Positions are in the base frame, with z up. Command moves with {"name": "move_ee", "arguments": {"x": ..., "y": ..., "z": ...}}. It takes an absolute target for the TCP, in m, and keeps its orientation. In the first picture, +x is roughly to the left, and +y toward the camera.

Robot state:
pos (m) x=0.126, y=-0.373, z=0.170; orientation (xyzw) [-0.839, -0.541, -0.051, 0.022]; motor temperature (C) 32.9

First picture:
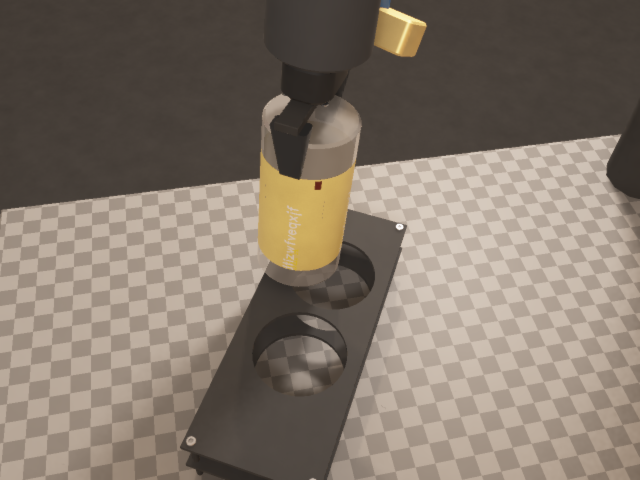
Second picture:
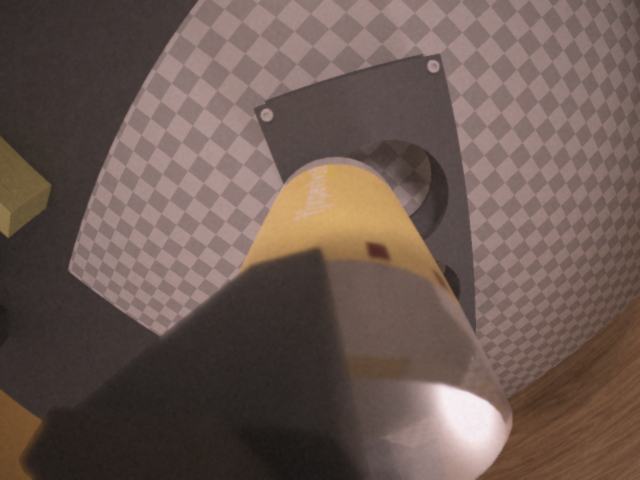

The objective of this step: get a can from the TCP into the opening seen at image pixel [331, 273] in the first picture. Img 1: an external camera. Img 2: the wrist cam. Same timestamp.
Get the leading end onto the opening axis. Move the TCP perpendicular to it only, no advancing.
{"name": "move_ee", "arguments": {"x": 0.100, "y": -0.359, "z": 0.170}}

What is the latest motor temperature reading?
32.9 C

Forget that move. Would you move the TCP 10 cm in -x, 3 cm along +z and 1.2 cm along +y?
{"name": "move_ee", "arguments": {"x": 0.026, "y": -0.361, "z": 0.200}}
